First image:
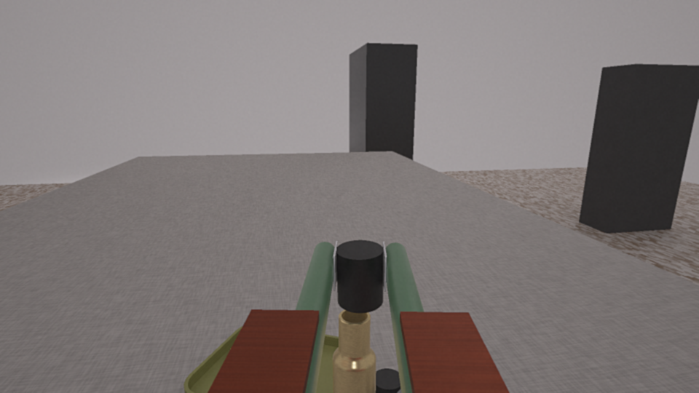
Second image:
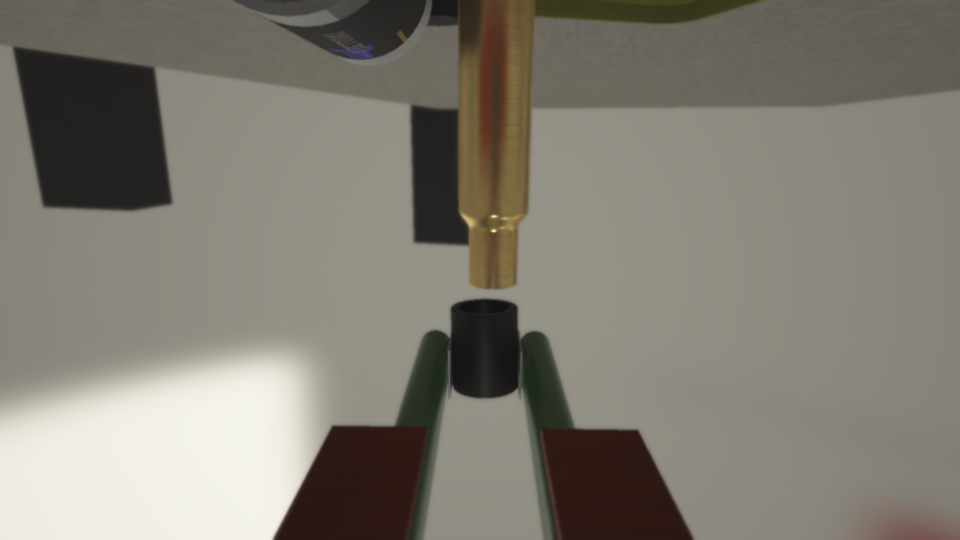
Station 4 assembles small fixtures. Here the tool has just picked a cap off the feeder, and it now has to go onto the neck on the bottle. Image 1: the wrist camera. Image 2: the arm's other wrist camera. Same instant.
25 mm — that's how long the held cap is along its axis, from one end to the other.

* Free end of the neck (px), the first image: (354, 315)
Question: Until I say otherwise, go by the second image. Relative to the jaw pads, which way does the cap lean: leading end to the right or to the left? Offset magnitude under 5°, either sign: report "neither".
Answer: neither
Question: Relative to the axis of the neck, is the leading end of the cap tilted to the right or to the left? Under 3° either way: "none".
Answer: none
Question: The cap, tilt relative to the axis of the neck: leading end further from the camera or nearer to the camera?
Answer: Further
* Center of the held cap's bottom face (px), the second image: (484, 306)
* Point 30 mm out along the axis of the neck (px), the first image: (354, 252)
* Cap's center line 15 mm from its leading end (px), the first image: (359, 269)
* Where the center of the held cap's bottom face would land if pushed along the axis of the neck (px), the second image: (484, 282)
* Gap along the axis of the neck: 0.73 cm
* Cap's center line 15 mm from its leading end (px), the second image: (484, 354)
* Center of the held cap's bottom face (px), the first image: (360, 300)
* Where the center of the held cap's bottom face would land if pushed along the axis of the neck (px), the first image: (360, 315)
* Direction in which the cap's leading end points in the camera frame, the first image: [0.02, 0.96, 0.29]
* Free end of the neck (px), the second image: (493, 282)
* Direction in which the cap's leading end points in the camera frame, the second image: [-0.02, -0.98, -0.19]
